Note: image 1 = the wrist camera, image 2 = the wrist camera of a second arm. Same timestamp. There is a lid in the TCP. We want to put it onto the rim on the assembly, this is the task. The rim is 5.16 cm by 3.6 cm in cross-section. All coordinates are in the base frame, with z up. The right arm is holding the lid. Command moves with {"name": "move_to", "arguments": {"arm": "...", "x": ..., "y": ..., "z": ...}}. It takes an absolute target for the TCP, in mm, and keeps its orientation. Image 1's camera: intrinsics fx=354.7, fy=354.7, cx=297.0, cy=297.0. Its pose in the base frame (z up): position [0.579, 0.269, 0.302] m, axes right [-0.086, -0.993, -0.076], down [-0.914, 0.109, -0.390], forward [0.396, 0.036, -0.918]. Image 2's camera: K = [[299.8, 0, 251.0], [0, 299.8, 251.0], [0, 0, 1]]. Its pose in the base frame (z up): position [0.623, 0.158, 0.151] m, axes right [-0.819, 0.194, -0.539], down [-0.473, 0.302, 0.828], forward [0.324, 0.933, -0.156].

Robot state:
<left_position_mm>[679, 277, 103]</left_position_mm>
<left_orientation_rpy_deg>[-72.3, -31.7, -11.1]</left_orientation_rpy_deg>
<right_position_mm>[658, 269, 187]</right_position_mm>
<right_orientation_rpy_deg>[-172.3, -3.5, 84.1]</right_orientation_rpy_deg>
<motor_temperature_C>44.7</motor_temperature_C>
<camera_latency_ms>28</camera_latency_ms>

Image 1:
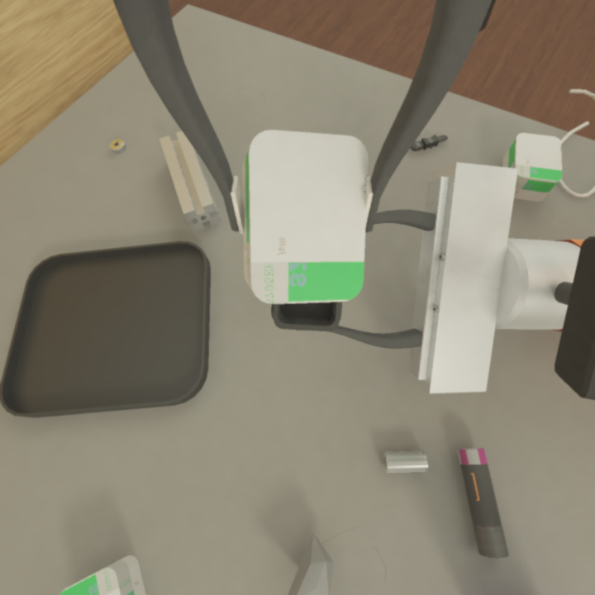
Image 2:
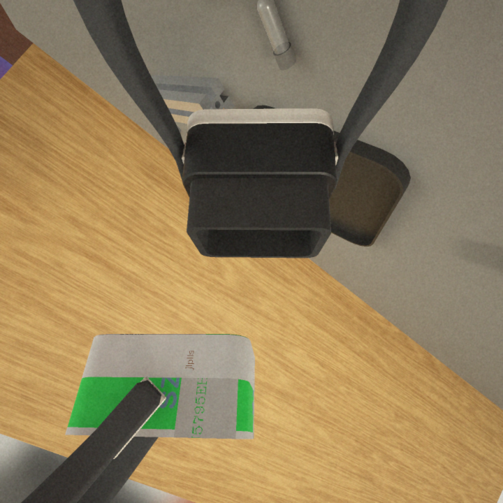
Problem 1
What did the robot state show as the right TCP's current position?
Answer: [658, 269, 187]
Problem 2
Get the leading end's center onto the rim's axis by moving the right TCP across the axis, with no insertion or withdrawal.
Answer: {"name": "move_to", "arguments": {"arm": "right", "x": 632, "y": 265, "z": 171}}
